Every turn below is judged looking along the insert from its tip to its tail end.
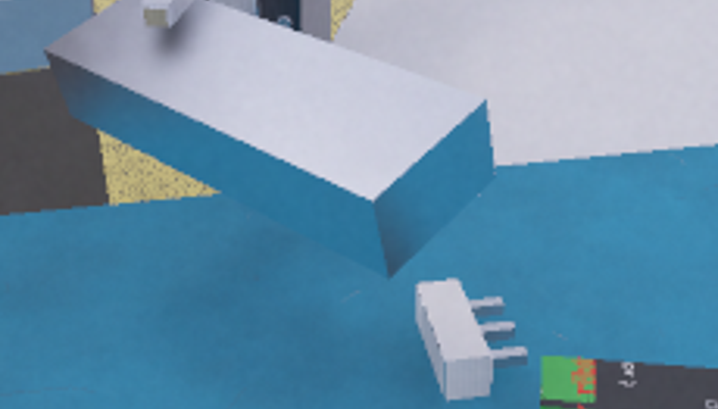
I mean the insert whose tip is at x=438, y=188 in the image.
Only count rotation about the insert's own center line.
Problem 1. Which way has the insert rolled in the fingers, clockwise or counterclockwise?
Counterclockwise
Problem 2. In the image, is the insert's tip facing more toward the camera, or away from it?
Toward
